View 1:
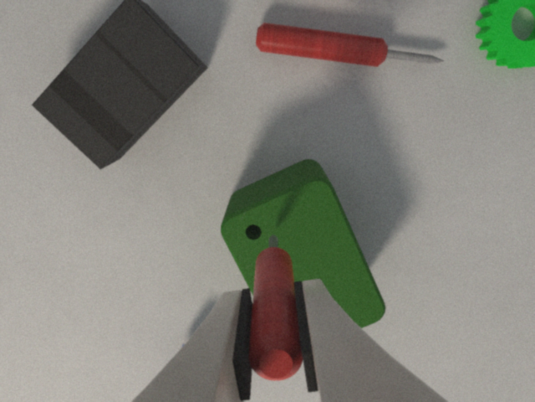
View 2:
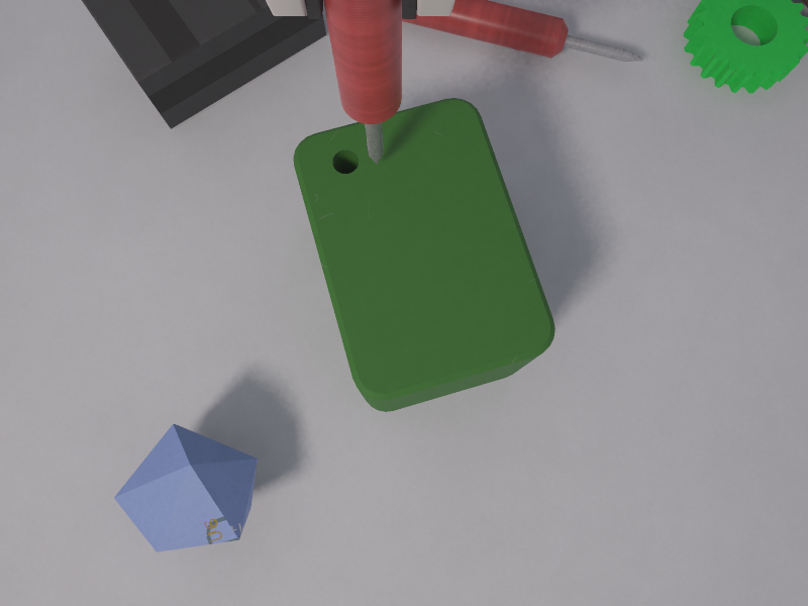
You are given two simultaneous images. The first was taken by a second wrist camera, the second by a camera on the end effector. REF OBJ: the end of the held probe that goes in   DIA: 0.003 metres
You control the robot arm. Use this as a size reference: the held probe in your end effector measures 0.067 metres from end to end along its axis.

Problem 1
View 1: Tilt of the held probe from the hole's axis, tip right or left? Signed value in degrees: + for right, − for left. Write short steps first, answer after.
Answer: Tip at [273, 235]
50 mm back along its center line: [274, 314]
If it were straight, that would be at [274, 314]
The difference has a component of 0.0 px right
At about 4.64 px/mm, that's 0.0 / 4.64 = 0.0 mm
Its tail end leans asin(0.0 / 50) = 0° that way
Answer: 0
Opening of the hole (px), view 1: [253, 232]
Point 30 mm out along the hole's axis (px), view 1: [249, 270]
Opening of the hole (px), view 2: [345, 161]
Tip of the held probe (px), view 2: [376, 163]
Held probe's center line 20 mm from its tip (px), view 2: [372, 107]
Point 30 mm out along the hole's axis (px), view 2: [328, 71]
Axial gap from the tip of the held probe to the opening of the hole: 2.0 mm
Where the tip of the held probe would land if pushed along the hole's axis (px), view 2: [377, 167]
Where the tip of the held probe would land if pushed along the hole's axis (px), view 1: [273, 233]
